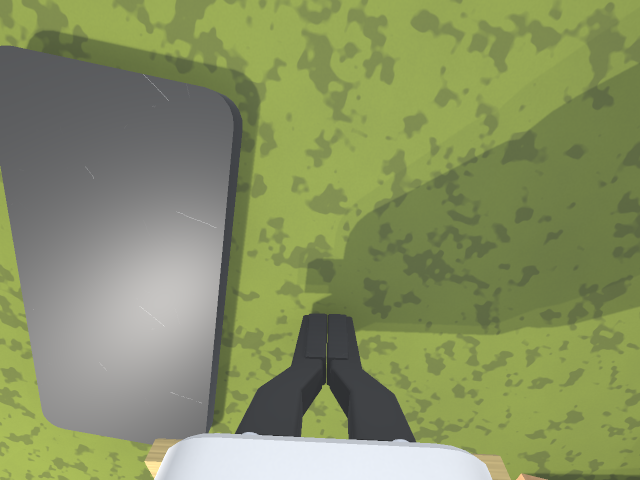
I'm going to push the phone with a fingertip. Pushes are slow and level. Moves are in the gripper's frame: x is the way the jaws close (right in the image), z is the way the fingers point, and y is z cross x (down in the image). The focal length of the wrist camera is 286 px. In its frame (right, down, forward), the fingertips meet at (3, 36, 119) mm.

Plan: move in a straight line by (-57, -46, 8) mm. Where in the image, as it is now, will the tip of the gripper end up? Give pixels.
(174, 214)

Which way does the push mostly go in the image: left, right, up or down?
left

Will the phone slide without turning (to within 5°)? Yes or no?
No

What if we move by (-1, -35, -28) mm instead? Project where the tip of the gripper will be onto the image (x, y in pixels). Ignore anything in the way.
(322, 310)

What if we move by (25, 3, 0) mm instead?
(388, 335)

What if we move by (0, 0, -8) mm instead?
(326, 342)
